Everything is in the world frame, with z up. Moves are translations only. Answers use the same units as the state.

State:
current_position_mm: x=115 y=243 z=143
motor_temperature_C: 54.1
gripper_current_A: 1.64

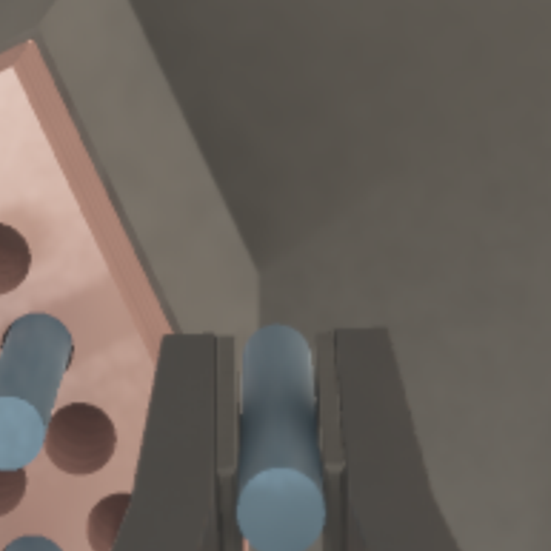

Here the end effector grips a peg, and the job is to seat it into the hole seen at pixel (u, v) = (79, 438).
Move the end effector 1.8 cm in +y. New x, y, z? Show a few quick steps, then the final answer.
Now at x=115 y=243 z=143
Move by x=0 y=18 z=0
x: 115 + 0 = 115
y: 243 + 18 = 261
z: 143 + 0 = 143
Answer: x=115 y=261 z=143
